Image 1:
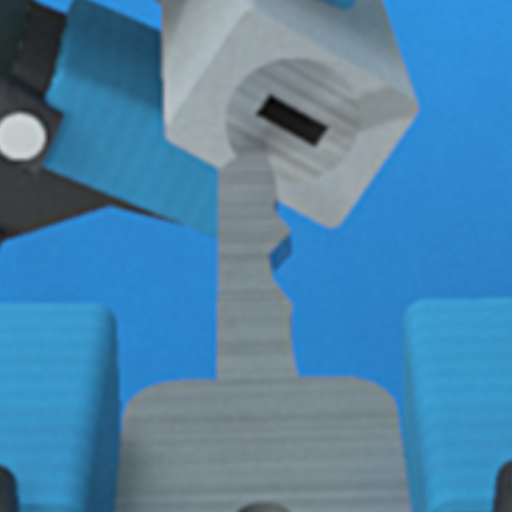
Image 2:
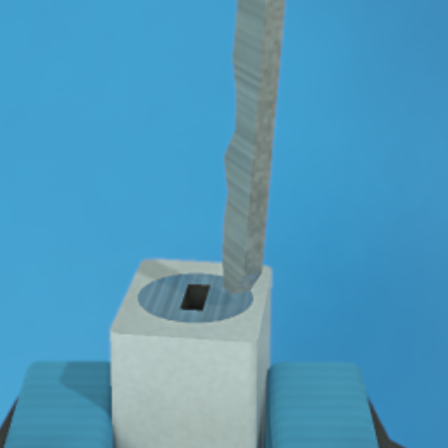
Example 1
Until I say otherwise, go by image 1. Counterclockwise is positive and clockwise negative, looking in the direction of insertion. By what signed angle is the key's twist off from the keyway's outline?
+33°
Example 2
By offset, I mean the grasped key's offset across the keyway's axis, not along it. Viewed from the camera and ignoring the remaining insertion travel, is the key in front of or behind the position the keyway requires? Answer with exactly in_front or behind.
behind
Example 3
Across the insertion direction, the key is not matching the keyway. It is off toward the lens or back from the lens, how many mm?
Back from the lens, 2.4 mm.
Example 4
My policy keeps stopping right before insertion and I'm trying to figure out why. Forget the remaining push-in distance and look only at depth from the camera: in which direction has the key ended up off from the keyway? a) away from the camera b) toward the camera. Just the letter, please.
a
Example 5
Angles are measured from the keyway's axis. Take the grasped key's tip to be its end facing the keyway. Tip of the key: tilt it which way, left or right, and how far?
3° to the left
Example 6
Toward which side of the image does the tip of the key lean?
Right
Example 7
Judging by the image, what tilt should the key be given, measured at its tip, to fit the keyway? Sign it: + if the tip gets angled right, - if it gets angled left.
-3°
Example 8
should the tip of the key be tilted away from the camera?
yes
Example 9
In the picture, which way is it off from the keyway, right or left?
left
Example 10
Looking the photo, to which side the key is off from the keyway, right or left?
Left
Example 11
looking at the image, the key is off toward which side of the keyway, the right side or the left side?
the left side
